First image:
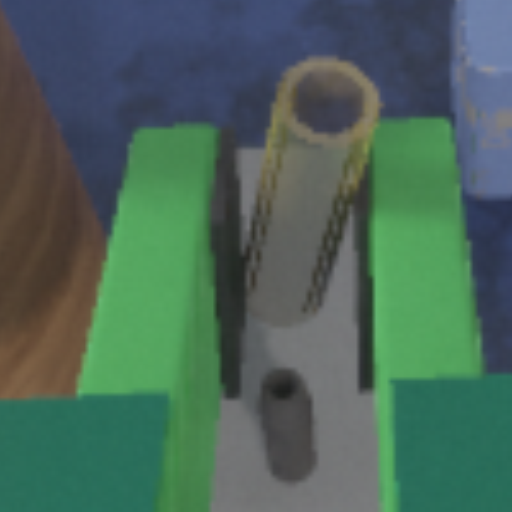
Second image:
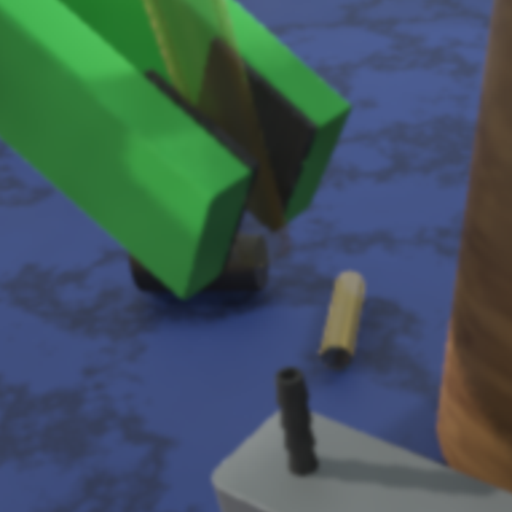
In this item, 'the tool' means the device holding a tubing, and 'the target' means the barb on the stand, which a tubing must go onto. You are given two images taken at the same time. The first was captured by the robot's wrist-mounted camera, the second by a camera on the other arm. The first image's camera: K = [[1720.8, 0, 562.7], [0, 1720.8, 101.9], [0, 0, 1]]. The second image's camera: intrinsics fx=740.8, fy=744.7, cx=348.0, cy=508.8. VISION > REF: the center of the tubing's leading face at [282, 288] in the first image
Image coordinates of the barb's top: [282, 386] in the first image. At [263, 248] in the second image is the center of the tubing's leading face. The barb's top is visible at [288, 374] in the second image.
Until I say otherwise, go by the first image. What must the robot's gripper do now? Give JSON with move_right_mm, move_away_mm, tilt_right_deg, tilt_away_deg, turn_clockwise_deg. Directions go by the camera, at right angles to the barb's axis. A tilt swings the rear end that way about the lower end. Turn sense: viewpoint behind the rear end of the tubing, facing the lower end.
{"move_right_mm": -1.3, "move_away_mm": 0.2, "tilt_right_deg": -9, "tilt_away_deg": 2, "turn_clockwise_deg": 0}
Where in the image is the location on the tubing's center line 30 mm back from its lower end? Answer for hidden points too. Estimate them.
[316, 151]
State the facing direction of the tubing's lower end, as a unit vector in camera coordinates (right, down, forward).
[-0.24, 0.53, 0.82]
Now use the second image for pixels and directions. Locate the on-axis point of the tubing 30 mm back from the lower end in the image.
[201, 52]
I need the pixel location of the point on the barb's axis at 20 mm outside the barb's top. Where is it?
[273, 279]
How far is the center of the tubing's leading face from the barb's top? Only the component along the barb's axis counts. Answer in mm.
26.3 mm
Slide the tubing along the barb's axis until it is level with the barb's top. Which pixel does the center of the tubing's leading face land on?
[284, 378]
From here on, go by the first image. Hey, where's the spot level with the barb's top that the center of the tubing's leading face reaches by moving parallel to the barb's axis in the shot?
[294, 386]
